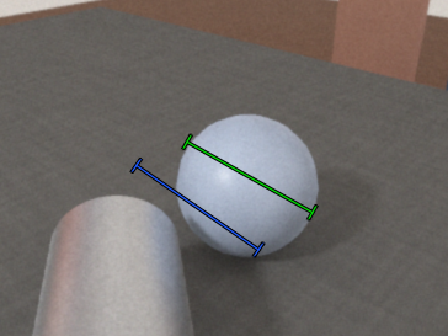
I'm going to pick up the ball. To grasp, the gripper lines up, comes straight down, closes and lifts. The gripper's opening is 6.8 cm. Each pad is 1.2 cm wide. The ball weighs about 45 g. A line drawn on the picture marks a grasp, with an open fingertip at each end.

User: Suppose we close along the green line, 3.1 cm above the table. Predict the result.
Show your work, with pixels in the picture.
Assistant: Open fingertips: (187, 142) and (312, 212)
Way in: clear.
The fingers overlap it by 2.1 cm from their tips.
Width at the pads: 5.0 cm
Once gripped, the pads press on it about 10° from head-on.
Weight: about 45 g
Center of mass: (246, 185), 0.1 cm horizontally from the middle of where it's gripped
The pads can hold that.
Answer: It's held firmly, and lifts cleanly.
